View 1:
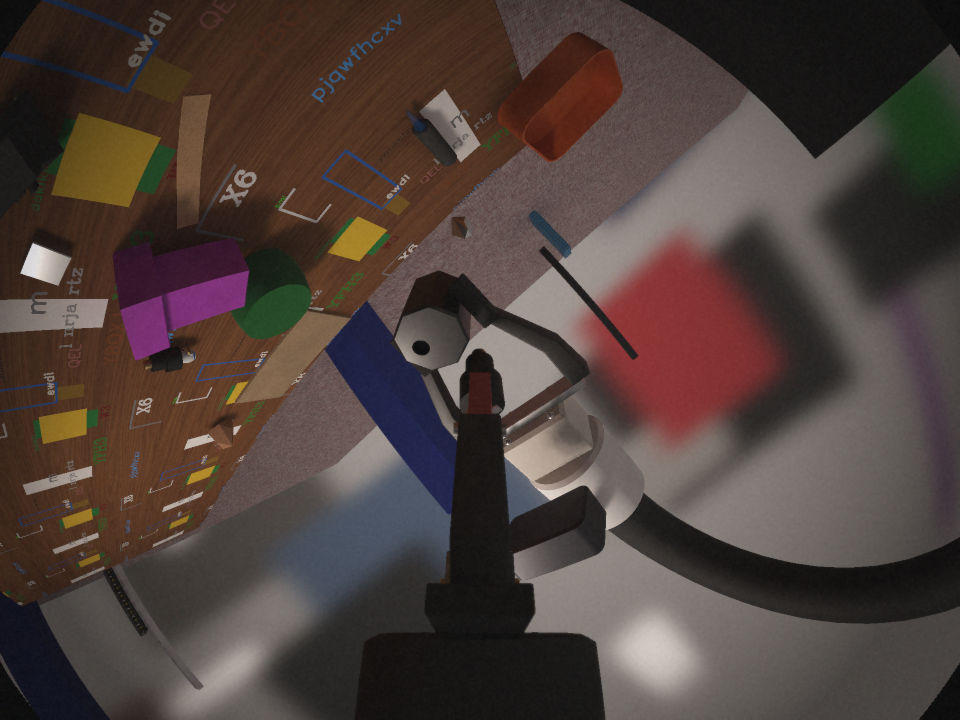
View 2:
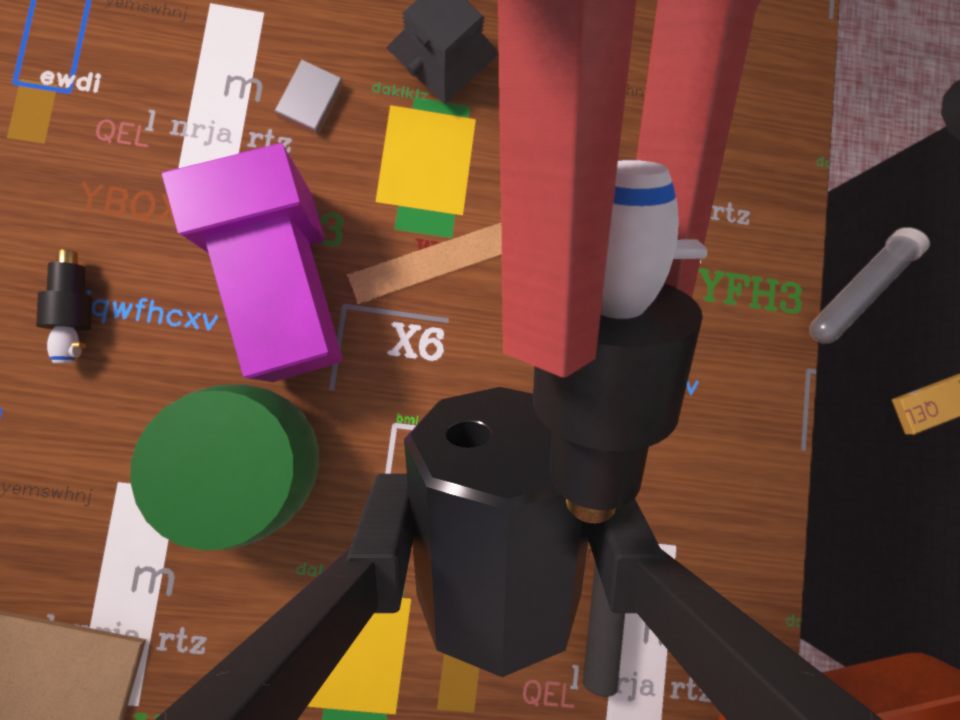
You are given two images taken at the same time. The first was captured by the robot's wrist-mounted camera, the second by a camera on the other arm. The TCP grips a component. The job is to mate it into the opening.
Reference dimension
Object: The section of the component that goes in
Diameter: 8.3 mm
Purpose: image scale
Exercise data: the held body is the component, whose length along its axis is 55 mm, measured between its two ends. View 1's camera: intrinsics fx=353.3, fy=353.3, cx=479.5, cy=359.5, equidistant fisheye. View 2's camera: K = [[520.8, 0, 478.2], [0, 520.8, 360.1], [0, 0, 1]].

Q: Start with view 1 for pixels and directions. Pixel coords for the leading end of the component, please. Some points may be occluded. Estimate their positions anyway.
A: (478, 354)
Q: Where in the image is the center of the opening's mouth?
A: (421, 348)
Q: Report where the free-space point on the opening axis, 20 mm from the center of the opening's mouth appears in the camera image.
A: (415, 369)
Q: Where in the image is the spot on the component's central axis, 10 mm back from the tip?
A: (479, 366)
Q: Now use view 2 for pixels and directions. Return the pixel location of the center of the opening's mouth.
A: (468, 433)
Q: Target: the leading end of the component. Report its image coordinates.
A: (590, 504)
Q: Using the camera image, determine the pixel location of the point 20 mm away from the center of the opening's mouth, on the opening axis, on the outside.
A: (467, 348)
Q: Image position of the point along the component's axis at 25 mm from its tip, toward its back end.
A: (606, 384)
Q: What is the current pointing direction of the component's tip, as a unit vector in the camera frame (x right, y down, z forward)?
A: [0.02, 0.84, 0.54]
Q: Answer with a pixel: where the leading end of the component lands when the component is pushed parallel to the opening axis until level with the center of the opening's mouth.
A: (589, 513)
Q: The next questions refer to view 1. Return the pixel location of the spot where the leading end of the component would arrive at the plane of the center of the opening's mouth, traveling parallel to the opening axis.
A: (478, 352)
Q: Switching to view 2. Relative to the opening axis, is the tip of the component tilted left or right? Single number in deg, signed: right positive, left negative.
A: 1
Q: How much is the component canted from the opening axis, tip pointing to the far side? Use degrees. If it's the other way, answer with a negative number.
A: 5
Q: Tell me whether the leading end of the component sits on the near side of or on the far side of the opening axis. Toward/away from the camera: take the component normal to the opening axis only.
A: Near side
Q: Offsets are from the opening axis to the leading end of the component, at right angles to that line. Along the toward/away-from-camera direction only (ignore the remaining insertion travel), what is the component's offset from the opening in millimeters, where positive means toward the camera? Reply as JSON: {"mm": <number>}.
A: {"mm": 21.0}
